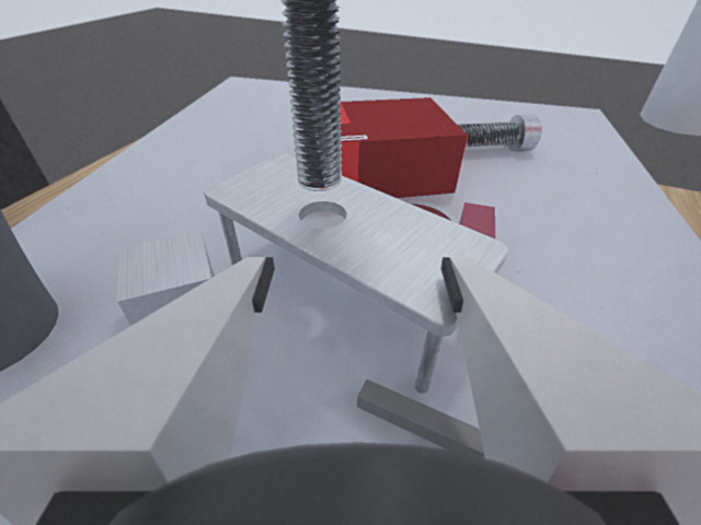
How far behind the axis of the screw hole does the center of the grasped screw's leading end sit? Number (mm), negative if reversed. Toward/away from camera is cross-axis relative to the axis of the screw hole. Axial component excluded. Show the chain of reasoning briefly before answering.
Tip at (319, 180), screw hole at (322, 214)
Gap along the axis ≈ 11.0 mm
Pushed straight in, it lands at (320, 206)
Its miss has a component of 7.4 px away from the viewer
Scale that way ≈ 1.53 px/mm
Offset = 7.4 / 1.53 = 4.8 mm
So: +4.8
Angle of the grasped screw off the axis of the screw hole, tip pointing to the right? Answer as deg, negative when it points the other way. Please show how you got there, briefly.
Tip at (319, 180)
50 mm back along its center line: (311, 16)
If it were straight, that would be at (312, 17)
The difference has a component of 1.0 px to the left
At about 3.72 px/mm, that's 1.0 / 3.72 = 0.3 mm
Its back end leans asin(0.3 / 50) = 0° that way
So: 0
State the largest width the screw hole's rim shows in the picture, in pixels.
48 px
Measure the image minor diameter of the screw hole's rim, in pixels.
27 px
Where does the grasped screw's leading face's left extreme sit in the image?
(299, 181)
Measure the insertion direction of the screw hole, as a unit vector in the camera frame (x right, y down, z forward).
[-0.03, 0.75, 0.66]
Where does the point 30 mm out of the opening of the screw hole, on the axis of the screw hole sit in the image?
(319, 135)
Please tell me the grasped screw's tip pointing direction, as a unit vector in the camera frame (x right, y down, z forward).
[-0.02, 0.75, 0.66]
